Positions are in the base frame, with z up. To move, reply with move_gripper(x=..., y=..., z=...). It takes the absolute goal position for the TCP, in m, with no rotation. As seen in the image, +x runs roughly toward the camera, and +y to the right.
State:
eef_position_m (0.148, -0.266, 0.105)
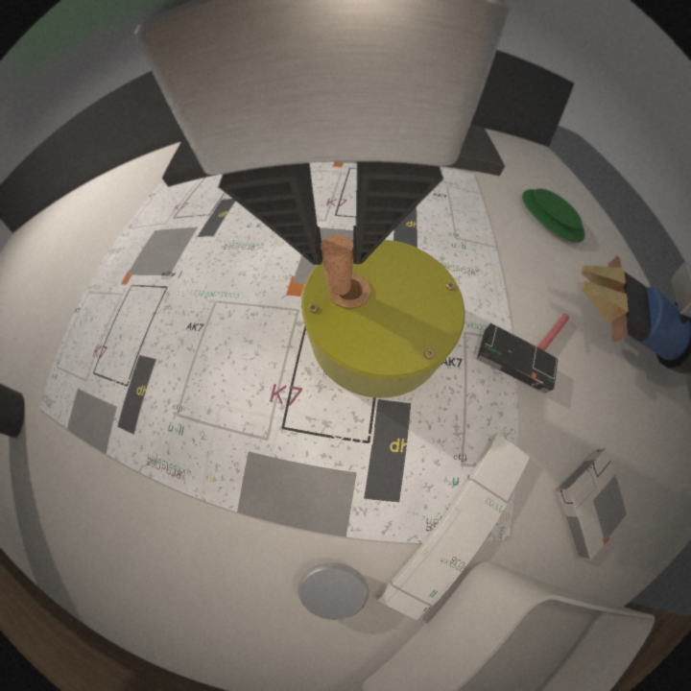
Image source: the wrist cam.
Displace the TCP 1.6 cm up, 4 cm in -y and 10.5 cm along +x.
move_gripper(x=0.253, y=-0.306, z=0.121)
